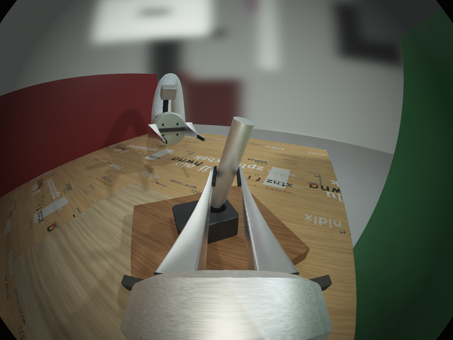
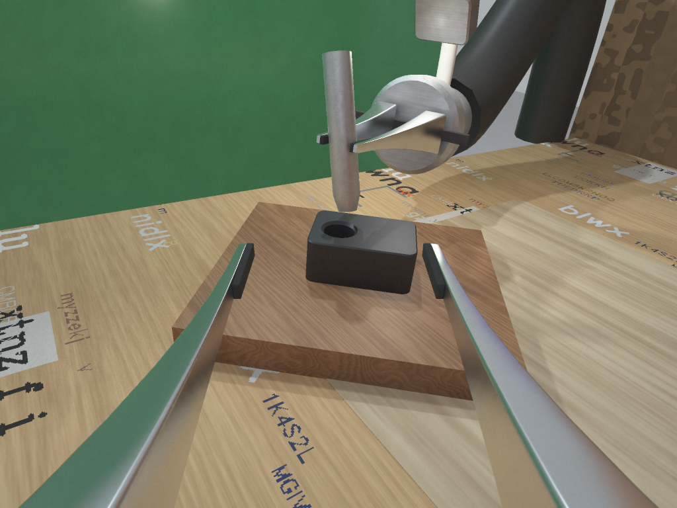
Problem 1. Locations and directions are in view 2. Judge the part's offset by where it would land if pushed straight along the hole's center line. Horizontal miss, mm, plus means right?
4 mm
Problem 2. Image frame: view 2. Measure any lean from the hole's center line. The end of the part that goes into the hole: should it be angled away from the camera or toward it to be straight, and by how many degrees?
Away from the camera, 15.5°
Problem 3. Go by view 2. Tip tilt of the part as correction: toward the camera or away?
As correction, the tip should be tilted 15.5° away from the camera.
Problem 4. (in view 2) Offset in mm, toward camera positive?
-8 mm
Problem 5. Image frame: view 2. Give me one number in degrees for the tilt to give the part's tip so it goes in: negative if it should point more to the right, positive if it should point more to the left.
+9.5°
